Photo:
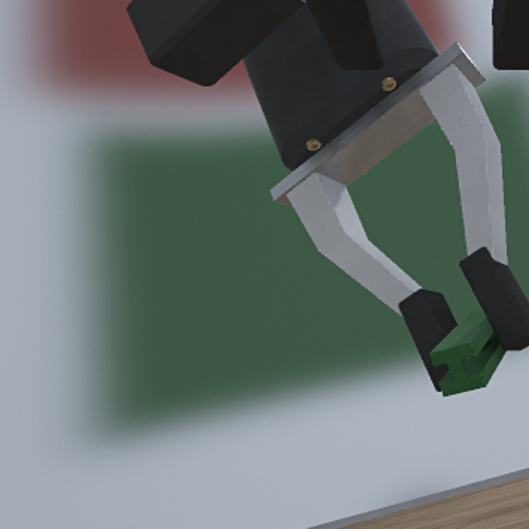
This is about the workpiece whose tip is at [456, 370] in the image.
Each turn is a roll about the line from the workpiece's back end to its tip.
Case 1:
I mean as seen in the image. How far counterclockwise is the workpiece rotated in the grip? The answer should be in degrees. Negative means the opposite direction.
-16

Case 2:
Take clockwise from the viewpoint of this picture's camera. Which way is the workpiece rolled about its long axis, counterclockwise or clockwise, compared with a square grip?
clockwise

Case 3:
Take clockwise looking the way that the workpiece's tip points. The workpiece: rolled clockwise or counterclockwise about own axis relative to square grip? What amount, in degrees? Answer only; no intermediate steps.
counterclockwise, 16°

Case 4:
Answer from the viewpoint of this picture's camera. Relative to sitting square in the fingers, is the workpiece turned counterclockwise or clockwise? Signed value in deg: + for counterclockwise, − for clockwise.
-16
